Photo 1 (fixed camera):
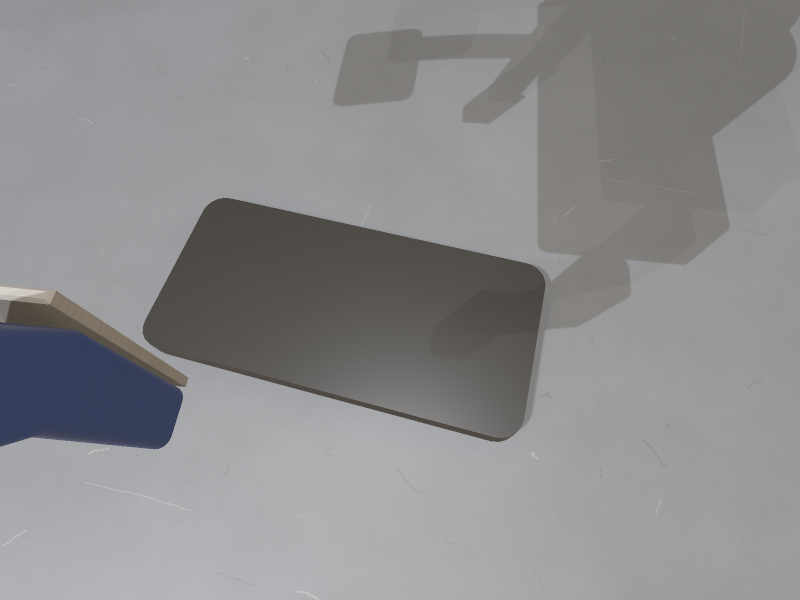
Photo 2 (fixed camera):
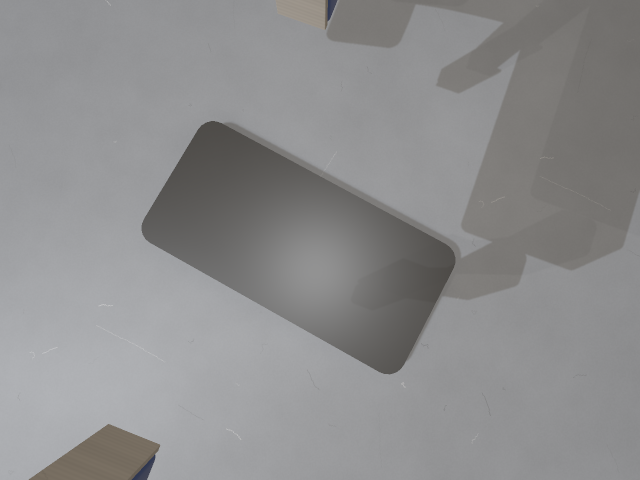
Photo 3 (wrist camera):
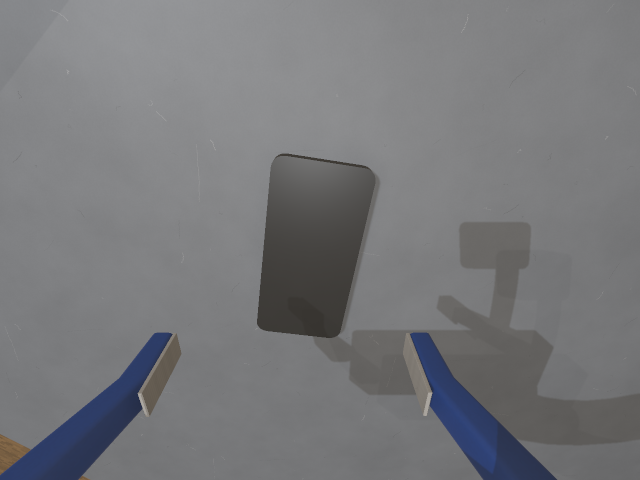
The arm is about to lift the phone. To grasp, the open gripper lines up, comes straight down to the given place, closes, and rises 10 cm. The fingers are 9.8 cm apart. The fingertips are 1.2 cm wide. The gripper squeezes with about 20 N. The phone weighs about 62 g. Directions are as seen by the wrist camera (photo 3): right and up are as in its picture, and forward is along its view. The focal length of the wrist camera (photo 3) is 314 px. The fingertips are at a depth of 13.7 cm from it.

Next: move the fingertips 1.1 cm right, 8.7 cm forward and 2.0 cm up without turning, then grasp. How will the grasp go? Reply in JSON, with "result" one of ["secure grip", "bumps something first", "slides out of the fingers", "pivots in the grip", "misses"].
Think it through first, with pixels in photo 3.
Open fingertips: (250, 275) and (387, 275)
Their height above the table: 1.3 cm
Way in: clear.
Between the pads: nothing. They close 0.5 cm short of it.
Answer: {"result": "misses"}

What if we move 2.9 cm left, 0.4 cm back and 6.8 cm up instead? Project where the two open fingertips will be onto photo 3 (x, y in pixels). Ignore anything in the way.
(105, 184) and (338, 186)

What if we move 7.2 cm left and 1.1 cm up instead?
(14, 318) and (240, 318)

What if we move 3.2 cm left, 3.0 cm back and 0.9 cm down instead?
(47, 399) and (335, 399)

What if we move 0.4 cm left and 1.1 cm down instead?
(170, 369) and (395, 368)

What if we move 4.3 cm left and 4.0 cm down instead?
(80, 436) and (306, 435)

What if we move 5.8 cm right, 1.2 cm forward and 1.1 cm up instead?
(314, 311) and (520, 312)

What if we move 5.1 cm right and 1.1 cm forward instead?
(298, 335) and (505, 335)
